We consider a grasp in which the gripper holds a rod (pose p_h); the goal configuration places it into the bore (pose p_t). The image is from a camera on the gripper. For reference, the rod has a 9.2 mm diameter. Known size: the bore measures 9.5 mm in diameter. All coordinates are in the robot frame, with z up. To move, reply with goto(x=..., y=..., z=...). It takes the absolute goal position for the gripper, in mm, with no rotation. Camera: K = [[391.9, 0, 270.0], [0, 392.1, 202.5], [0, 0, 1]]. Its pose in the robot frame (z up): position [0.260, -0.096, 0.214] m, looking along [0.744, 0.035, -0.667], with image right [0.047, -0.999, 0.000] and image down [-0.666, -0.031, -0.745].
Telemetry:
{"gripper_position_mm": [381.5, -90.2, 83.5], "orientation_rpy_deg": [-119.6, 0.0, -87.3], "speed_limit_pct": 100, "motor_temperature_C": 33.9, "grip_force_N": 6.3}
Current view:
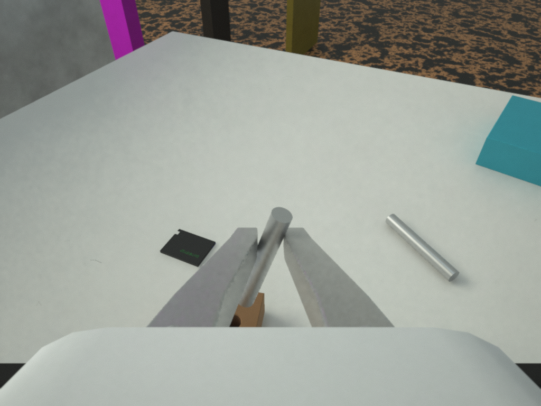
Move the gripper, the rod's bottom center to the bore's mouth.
goto(x=381.9, y=-82.0, z=61.2)

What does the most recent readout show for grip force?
6.3 N

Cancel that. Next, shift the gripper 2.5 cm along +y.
goto(x=381.5, y=-65.2, z=83.5)
